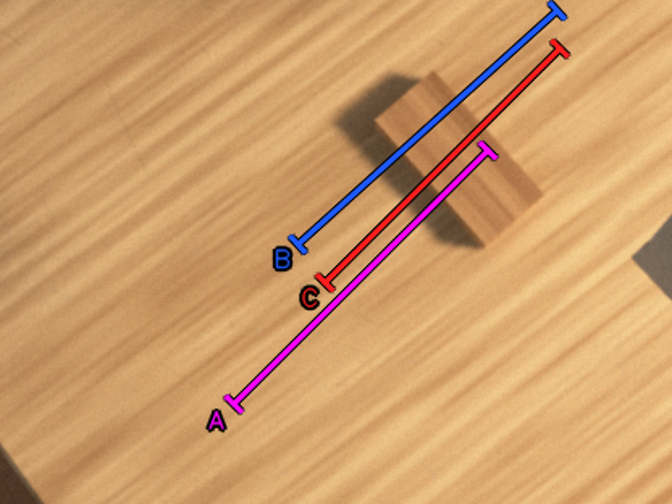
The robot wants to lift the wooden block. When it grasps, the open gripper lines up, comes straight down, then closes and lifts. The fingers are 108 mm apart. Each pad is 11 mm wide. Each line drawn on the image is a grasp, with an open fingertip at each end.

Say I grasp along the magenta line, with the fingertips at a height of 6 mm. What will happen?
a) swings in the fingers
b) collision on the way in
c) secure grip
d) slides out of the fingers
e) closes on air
b
